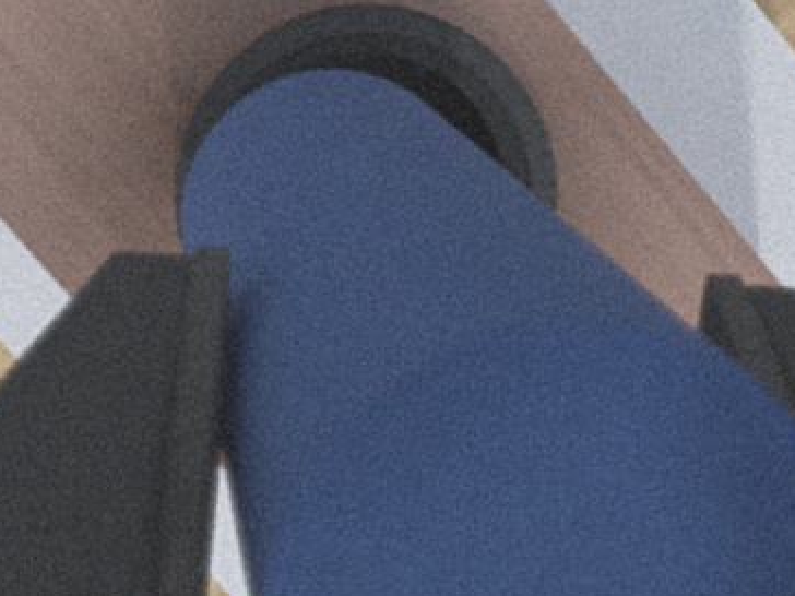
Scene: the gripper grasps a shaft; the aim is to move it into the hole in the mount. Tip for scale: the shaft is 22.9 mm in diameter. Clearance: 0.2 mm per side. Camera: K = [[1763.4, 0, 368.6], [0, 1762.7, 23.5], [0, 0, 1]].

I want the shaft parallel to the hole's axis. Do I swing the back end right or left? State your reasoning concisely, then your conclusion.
Tip at [329, 215]
50 mm back along its center line: [453, 427]
If it were straight, that would be at [351, 433]
The difference has a component of 102.6 px right
At about 20.23 px/mm, that's 102.6 / 20.23 = 5.1 mm
Its back end leans asin(5.1 / 50) = 6° that way, so its tip points left
=> left
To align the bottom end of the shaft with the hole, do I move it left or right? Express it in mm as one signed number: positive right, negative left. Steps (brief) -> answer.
Tip at [329, 215], hole at [366, 197]
Gap along the axis ≈ 6.9 mm
Pushed straight in, it lands at [327, 197]
Its miss has a component of 39.5 px left
Scale that way ≈ 12.29 px/mm
Offset = 39.5 / 12.29 = 3.2 mm
=> 3.2
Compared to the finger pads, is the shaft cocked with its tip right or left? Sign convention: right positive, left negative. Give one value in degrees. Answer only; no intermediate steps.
-6
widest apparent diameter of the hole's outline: 284 px
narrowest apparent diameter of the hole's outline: 277 px
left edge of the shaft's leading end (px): [181, 220]
